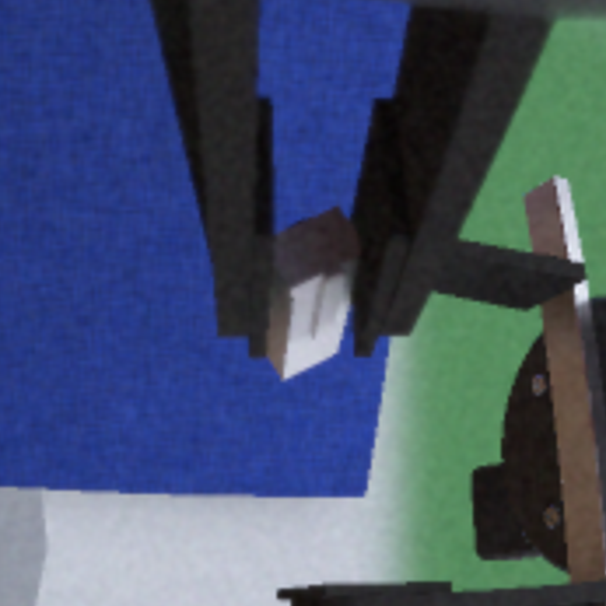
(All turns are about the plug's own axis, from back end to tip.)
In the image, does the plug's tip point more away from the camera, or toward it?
Away
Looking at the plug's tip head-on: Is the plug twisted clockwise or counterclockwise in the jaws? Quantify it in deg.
29 deg clockwise
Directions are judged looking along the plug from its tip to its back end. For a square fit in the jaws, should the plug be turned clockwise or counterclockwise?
Counterclockwise
